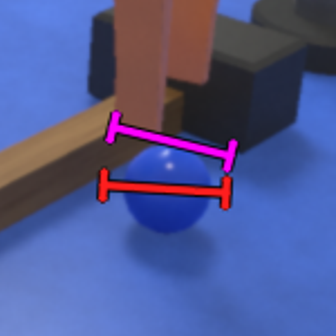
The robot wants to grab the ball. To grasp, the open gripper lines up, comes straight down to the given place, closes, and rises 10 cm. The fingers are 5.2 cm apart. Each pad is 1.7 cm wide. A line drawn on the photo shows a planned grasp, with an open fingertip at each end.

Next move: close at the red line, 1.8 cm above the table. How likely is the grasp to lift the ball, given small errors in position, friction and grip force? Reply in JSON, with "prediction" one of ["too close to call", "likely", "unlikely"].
{"prediction": "likely"}
